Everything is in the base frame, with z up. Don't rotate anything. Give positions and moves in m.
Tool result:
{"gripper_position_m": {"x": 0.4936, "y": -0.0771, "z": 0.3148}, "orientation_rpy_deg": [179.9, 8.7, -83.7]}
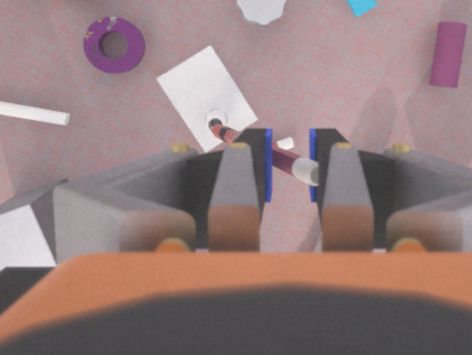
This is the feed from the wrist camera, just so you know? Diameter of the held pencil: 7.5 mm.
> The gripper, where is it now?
{"x": 0.4936, "y": -0.0771, "z": 0.3148}
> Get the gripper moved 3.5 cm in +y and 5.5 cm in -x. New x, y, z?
{"x": 0.4386, "y": -0.0421, "z": 0.3148}
